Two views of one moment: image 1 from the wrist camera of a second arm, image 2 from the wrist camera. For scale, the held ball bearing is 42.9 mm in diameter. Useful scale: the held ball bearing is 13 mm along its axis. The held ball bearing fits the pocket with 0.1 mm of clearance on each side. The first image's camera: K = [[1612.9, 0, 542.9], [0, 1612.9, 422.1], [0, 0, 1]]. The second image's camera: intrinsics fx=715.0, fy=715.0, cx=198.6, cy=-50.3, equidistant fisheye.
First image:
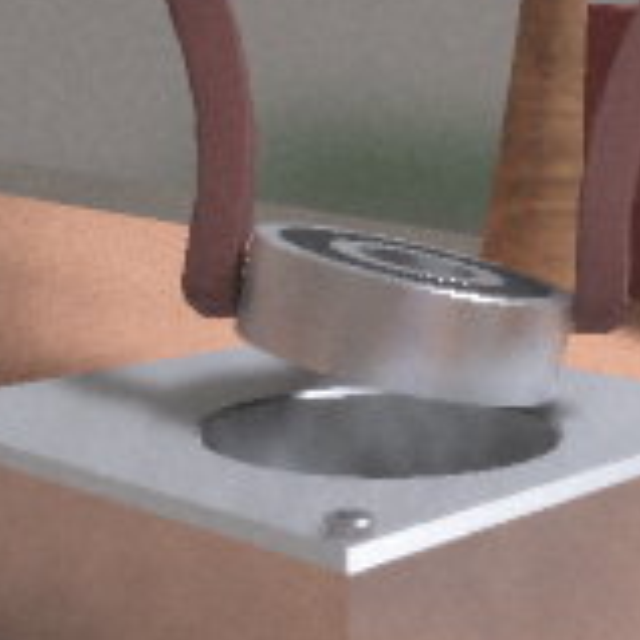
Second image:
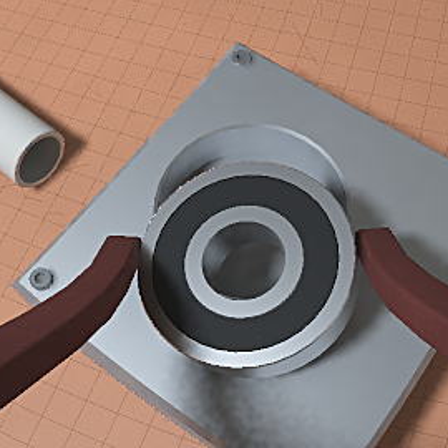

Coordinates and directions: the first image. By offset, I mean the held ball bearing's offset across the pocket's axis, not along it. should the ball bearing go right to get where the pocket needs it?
no
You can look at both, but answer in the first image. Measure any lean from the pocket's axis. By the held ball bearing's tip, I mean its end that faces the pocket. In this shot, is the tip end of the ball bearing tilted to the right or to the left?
It's tilted to the left.
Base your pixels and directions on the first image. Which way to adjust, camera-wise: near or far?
Near.
